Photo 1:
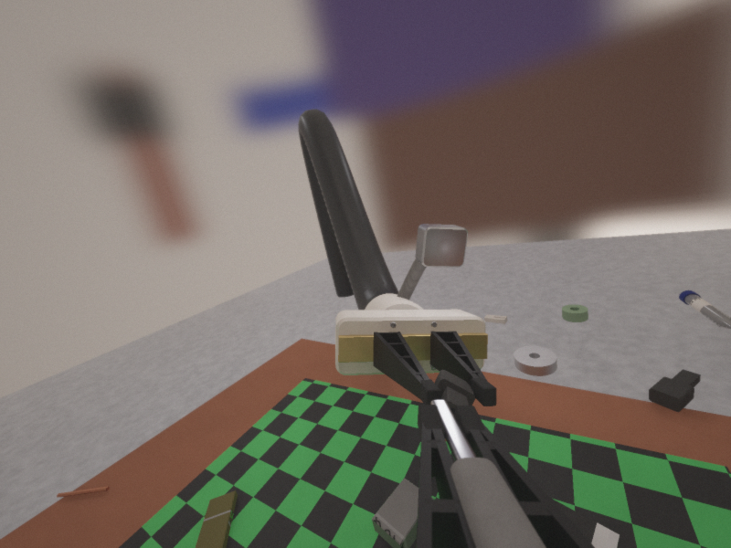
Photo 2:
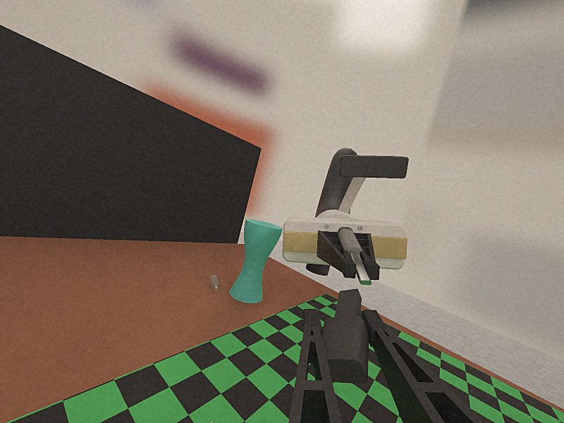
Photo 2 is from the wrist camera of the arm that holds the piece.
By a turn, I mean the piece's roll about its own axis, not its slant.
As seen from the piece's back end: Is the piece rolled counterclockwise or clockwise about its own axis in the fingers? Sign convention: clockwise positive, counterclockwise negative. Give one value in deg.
-26

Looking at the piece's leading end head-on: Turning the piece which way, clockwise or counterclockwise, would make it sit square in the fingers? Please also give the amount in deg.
26° counterclockwise

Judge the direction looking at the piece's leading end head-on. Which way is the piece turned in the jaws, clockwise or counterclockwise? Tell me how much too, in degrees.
26° clockwise
